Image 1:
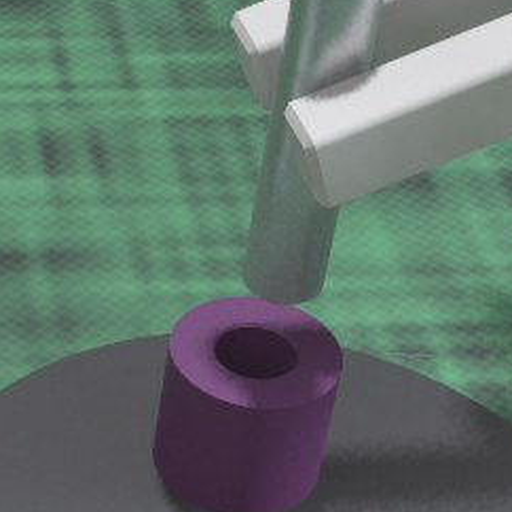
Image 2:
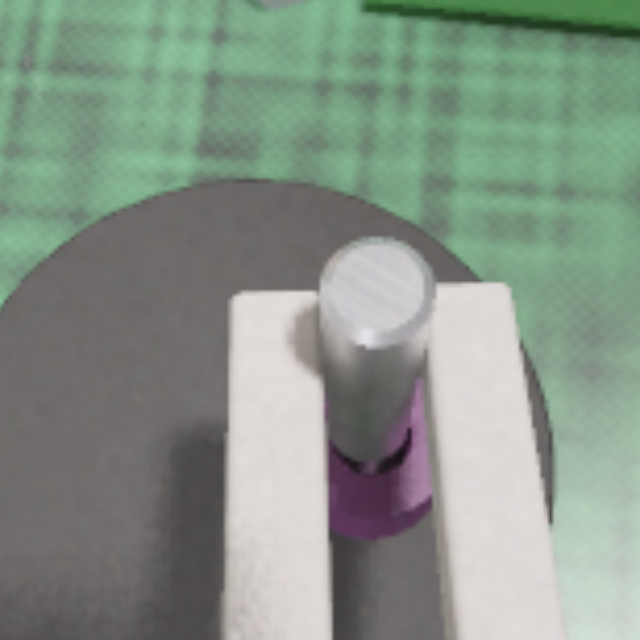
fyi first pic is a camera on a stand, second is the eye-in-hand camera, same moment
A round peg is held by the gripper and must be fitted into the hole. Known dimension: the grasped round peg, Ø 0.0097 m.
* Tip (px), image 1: (281, 284)
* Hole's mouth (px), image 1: (255, 350)
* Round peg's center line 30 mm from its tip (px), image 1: (322, 72)
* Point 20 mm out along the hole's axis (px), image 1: (280, 220)
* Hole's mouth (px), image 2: (372, 435)
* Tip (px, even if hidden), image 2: (367, 423)
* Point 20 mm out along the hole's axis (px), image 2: (376, 393)
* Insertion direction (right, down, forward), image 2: [0.05, 0.30, 0.95]
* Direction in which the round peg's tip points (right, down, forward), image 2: [0.05, 0.30, 0.95]
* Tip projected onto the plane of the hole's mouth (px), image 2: (365, 444)
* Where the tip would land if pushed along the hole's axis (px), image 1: (267, 354)

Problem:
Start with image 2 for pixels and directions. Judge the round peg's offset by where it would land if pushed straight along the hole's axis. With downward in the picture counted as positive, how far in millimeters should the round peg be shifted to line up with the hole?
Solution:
-1 mm

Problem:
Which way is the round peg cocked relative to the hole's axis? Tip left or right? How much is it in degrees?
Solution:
0 degrees

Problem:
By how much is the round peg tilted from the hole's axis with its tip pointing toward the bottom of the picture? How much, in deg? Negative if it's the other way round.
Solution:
0

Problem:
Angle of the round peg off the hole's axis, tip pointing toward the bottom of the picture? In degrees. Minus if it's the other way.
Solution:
0

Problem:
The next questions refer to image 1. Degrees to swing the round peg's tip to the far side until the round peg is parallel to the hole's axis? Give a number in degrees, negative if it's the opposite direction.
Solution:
0
